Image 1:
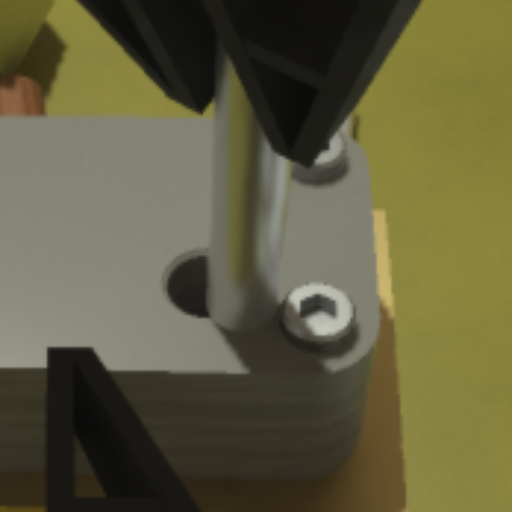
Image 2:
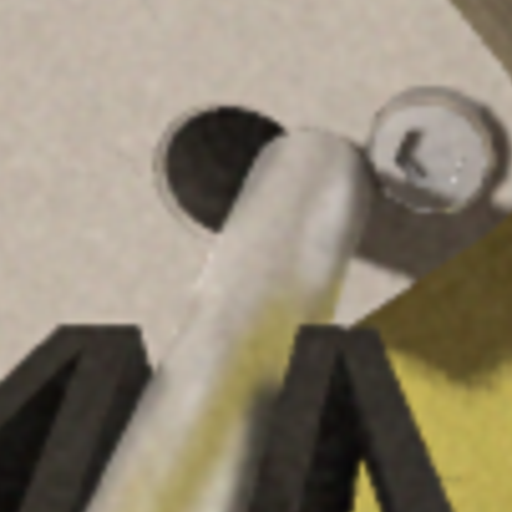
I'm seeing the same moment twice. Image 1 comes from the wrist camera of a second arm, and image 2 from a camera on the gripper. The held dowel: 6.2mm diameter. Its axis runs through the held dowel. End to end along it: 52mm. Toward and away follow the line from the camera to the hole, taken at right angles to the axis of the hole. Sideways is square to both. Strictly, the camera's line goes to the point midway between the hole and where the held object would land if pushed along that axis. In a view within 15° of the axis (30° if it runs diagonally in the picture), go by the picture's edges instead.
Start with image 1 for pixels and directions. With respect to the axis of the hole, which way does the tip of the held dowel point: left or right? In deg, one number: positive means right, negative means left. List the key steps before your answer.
Tip at (241, 303)
20 mm back along its center line: (254, 135)
If it were straight, that would be at (246, 130)
The difference has a component of 7.4 px right
At about 13.46 px/mm, that's 7.4 / 13.46 = 0.5 mm
Its rear end leans asin(0.5 / 20) = 1° that way, so its tip points left
Final answer: -1

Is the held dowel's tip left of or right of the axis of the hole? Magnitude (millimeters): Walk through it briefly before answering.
Tip at (241, 303), hole at (208, 282)
Gap along the axis ≈ 0.3 mm
Pushed straight in, it lands at (241, 305)
Its miss has a component of 33.7 px right
Scale that way ≈ 11.49 px/mm
Offset = 33.7 / 11.49 = 2.9 mm
Final answer: 2.9 mm right

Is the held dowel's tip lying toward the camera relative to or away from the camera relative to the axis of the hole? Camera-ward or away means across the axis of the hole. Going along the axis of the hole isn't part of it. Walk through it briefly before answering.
Image 1: tip at (241, 303), hole at (208, 282)
Image 2: tip at (312, 186), hole at (236, 177)
Let g be the gap along the axis, d the offset away from image 1's camera, and s the offset to the right in image 1
s ≈ 2.9 mm
In image 1 it looks -1.8 mm out along the axis: 0.66 g + 0.75 d - 0.02 s = -1.8
In image 2 it looks 3.4 mm across the axis (right is positive): -0.94 d + 0.35 s = 3.4
Solving: g = 0.2 mm, d = -2.5 mm
Final answer: toward
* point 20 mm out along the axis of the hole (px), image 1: (207, 110)
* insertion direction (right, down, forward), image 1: [0.02, 0.59, 0.80]
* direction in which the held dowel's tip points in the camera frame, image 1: [-0.01, 0.57, 0.82]
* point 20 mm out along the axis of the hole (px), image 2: (134, 345)
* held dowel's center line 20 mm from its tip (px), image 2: (244, 356)
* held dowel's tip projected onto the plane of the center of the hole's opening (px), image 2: (313, 184)

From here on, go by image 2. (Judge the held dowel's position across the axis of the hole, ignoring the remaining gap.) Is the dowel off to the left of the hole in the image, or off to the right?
It's off to the right.

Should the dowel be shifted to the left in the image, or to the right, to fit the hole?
It should be shifted to the left.

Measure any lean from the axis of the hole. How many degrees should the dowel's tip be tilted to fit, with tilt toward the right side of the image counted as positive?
2°
